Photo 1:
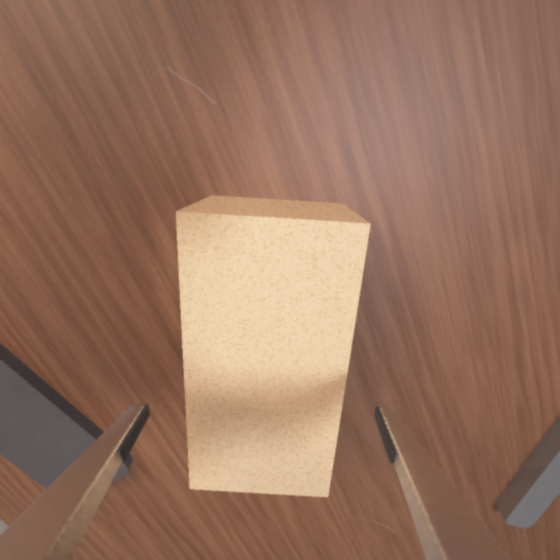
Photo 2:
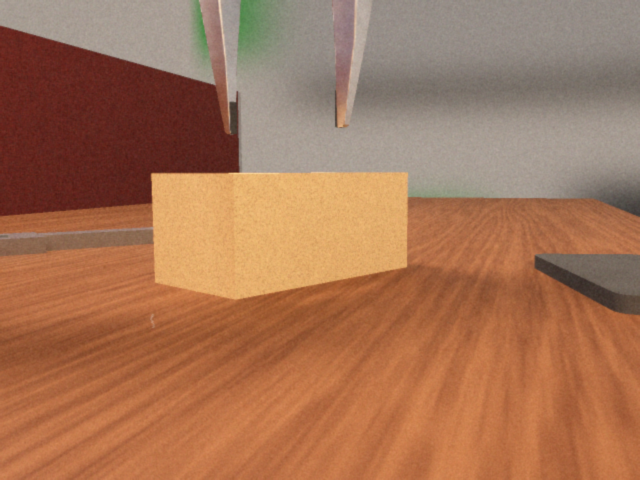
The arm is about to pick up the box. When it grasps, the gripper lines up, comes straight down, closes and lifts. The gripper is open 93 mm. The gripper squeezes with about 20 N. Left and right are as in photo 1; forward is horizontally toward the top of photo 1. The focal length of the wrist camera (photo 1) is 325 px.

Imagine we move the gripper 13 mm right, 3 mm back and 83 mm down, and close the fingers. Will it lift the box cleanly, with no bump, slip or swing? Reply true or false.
false

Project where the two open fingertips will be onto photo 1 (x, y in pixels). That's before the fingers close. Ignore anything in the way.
[219, 322] and [361, 323]

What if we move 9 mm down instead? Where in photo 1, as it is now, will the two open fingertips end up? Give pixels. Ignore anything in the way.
[157, 394] and [369, 396]

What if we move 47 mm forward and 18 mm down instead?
[151, 288] and [374, 289]
